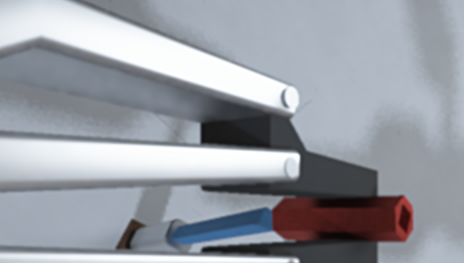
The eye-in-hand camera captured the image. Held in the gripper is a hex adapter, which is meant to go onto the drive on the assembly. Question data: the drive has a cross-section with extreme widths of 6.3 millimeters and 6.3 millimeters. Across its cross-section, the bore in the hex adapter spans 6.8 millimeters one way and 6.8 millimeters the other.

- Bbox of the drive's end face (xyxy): [258, 206, 280, 231]
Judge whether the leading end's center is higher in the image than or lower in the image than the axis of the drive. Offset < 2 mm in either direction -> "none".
none
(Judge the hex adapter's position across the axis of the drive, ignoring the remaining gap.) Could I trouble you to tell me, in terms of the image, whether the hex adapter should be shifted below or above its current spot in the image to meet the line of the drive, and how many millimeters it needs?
Above, 1 mm
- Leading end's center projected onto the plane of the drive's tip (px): [267, 221]
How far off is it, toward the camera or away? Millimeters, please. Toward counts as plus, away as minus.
+1 mm
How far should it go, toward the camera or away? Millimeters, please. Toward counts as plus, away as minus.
-1 mm
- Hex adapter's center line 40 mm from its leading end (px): [396, 218]
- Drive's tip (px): [269, 219]
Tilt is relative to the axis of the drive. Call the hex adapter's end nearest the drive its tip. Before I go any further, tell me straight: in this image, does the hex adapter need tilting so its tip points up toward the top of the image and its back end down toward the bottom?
No
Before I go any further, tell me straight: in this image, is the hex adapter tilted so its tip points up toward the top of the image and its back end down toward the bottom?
Yes
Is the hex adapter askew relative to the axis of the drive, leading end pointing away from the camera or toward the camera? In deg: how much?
Toward, 18.3 deg
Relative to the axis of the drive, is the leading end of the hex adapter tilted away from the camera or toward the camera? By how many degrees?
Toward, 18.3 deg
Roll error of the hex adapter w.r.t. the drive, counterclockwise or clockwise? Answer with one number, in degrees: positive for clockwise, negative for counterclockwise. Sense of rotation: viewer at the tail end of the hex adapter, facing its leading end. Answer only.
-1.1
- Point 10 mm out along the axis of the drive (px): [286, 216]
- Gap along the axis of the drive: 9 mm
